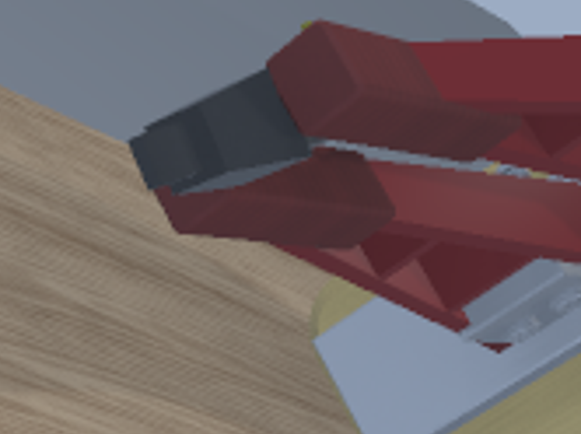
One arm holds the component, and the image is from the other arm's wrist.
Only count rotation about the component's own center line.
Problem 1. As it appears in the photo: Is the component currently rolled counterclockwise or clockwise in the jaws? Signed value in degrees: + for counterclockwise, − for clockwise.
-14
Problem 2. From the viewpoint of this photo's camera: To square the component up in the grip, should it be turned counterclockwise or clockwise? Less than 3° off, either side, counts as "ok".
Counterclockwise
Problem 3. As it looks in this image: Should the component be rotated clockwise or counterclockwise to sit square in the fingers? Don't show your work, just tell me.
Counterclockwise
